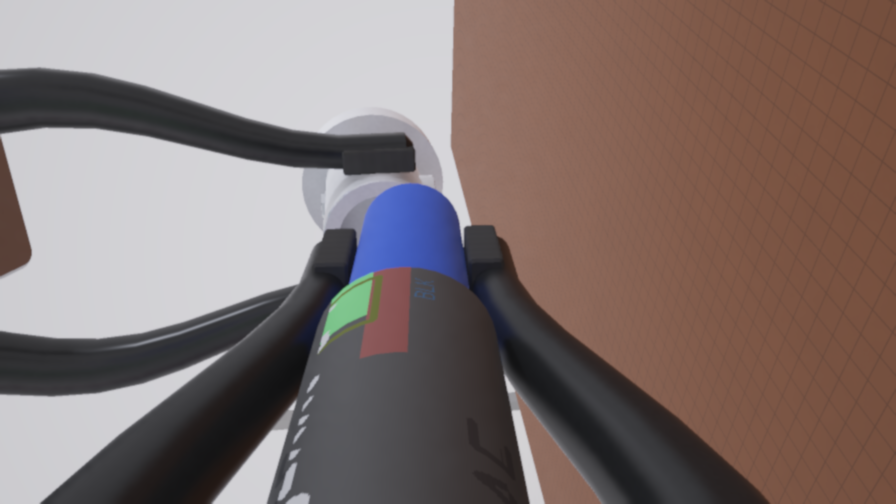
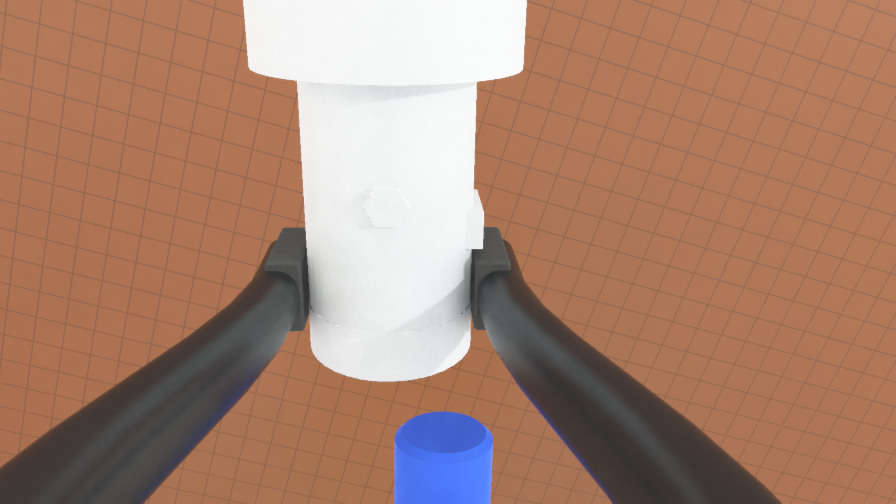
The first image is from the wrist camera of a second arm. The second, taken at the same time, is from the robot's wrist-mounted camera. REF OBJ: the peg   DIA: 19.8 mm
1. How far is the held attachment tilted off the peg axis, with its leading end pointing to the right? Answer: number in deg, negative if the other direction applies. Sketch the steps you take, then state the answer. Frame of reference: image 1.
Leading end at [383, 238]
50 mm back along its center line: [373, 184]
If it were straight, that would be at [392, 181]
The difference has a component of 18.4 px to the left
At about 3.31 px/mm, that's 18.4 / 3.31 = 5.6 mm
Its back end leans asin(5.6 / 50) = 6° that way, so its leading end points to the right
Answer: 6
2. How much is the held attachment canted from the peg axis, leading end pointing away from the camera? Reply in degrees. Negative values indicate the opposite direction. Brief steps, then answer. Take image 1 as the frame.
Leading end at [383, 238]
50 mm back along its center line: [373, 184]
If it were straight, that would be at [392, 181]
The difference has a component of 4.7 px further from the camera
At about 3.18 px/mm, that's 4.7 / 3.18 = 1.5 mm
Its back end leans asin(1.5 / 50) = 2° that way, so its leading end points nearer to the camera
Answer: -2
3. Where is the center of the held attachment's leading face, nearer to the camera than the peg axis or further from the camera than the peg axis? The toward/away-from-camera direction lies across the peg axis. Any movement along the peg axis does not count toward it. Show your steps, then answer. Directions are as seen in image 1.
Image 1: leading end at [383, 238], peg at [411, 227]
Image 2: leading end at [391, 340], peg at [444, 431]
Let g be the gap along the axis, d the offset away from image 1's camera, and s the offset to the right in image 1
s ≈ -5.9 mm
In image 1 it looks -2.9 mm out along the axis: 0.33 g - 0.94 d - 0.06 s = -2.9
In image 2 it looks 15.8 mm out along the axis: 0.88 g - 0.09 d + 0.47 s = 15.8
Solving: g = 22.3 mm, d = 11.3 mm
Answer: Further
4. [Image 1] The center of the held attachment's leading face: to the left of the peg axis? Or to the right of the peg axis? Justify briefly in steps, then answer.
Leading end at [383, 238], peg at [411, 227]
Gap along the axis ≈ 22.3 mm
Pushed straight on, it lands at [378, 275]
Its miss has a component of 28.5 px to the left
Scale that way ≈ 4.81 px/mm
Offset = 28.5 / 4.81 = 5.9 mm
Answer: Left
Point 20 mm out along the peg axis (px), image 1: [413, 198]
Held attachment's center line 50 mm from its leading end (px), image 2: [387, 59]
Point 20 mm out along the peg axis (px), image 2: [446, 337]
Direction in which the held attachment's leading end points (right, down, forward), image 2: [-0.02, 0.93, 0.36]
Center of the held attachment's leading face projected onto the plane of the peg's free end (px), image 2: [390, 450]
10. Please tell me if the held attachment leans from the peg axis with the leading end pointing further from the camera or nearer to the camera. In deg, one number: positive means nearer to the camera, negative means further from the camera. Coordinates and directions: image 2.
-7
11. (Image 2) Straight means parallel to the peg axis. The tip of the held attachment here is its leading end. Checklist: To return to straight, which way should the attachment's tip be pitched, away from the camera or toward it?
The tip should be pitched 7° toward the camera.
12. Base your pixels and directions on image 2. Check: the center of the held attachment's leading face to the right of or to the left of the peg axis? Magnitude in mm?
Left, 10.4 mm
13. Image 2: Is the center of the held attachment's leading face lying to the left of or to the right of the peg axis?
Left
